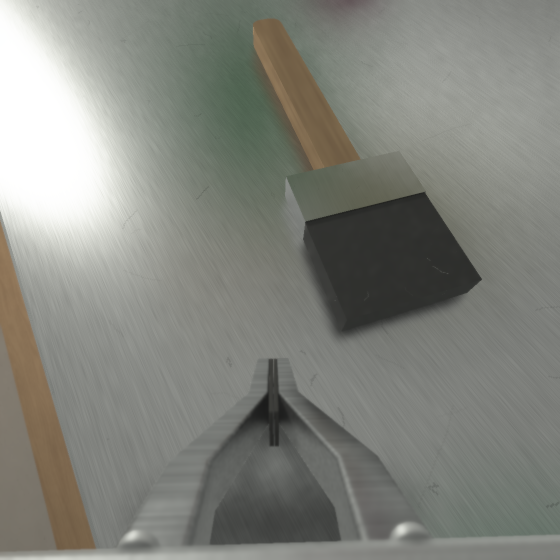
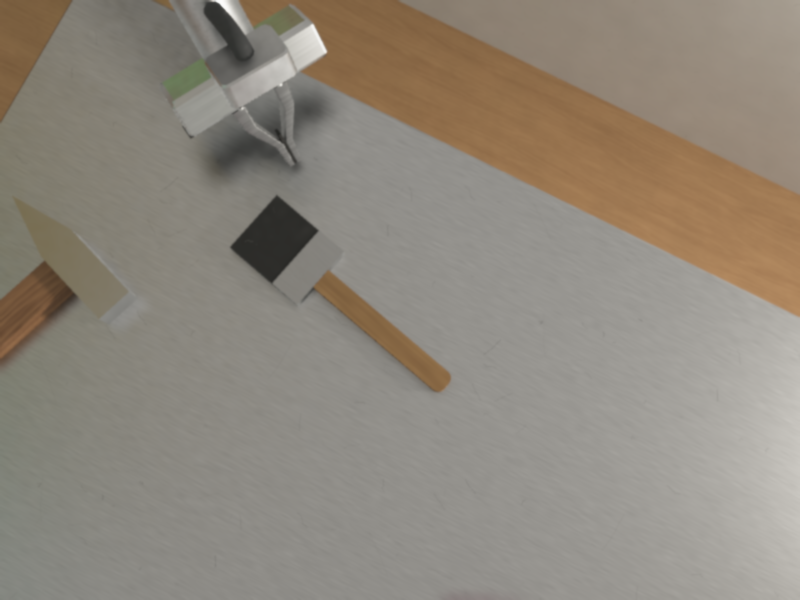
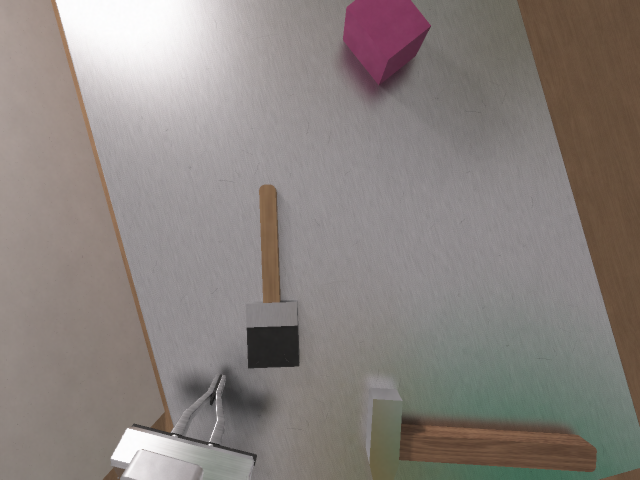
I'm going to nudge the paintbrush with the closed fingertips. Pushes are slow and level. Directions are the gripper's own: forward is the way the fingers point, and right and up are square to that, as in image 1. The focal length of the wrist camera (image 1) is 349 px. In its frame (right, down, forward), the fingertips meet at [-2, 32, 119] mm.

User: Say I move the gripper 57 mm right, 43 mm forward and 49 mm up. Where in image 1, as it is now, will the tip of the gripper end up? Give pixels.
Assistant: [403, 217]

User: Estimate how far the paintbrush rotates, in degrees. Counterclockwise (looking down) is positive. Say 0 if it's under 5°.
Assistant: 22

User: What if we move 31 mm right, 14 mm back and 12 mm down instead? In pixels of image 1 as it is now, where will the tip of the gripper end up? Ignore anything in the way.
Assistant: [373, 427]

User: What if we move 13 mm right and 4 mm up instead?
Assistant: [310, 361]

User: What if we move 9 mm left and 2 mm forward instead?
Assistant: [246, 370]
